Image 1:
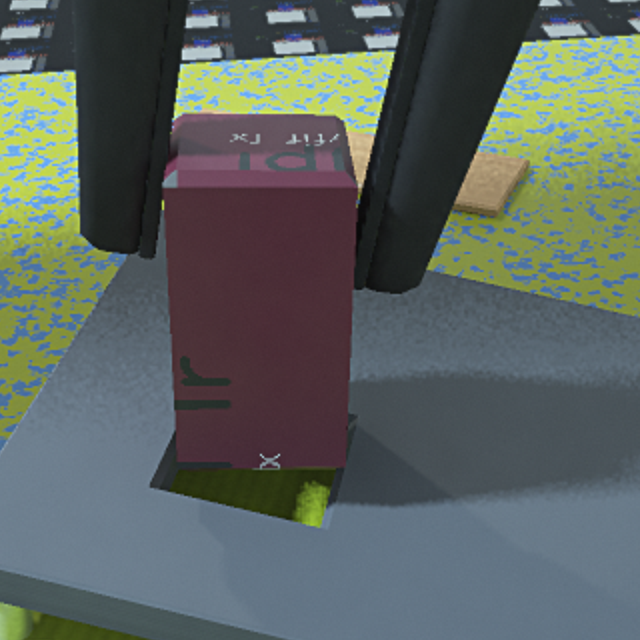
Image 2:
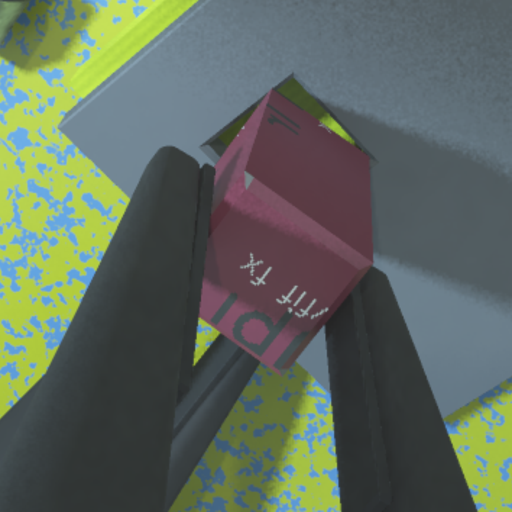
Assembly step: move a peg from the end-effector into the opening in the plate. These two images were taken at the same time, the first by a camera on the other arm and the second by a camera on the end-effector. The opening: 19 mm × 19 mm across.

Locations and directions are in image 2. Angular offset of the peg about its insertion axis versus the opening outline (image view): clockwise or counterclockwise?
counterclockwise
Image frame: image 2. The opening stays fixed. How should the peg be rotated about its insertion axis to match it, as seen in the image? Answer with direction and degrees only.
clockwise 14 degrees
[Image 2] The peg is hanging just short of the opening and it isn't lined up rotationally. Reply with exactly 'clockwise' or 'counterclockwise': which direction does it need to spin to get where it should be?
clockwise
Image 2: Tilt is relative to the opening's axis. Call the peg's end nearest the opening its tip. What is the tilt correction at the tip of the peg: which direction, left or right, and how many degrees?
Left, 2°
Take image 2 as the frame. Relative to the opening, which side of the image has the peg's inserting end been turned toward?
Right
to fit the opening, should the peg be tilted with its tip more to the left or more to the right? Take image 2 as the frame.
left
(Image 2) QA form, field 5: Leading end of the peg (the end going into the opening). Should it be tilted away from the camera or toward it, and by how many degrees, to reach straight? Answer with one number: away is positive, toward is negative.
-9°
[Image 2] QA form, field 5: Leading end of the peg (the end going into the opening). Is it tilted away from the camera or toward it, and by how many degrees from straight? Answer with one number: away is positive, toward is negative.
9°
